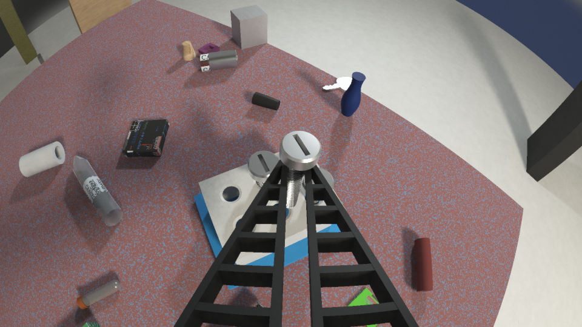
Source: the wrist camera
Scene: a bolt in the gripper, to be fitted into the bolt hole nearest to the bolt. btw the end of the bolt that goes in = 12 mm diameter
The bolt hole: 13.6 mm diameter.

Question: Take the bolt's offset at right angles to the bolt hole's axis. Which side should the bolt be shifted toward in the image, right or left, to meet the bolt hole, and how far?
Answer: Left, 6 mm
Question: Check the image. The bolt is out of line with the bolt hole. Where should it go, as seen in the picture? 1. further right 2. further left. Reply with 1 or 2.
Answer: 2
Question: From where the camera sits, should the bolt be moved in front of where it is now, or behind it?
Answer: in front
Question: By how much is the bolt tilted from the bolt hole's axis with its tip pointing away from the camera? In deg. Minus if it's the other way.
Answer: -5
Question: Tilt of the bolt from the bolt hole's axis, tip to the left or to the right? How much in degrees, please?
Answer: left, 2°
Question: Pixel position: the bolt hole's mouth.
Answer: [279, 210]
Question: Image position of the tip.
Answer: [288, 201]
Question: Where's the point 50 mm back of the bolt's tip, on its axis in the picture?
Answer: [297, 161]
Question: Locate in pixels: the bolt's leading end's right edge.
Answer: [296, 202]
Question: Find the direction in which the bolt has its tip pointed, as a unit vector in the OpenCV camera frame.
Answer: [-0.13, 0.58, 0.80]
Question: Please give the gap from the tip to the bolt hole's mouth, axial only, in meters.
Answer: 0.003 m
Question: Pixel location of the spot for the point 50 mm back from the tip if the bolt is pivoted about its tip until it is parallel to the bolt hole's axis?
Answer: [293, 167]
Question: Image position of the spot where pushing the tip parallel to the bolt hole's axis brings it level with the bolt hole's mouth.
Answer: [288, 203]
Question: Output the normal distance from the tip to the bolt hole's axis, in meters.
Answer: 0.009 m
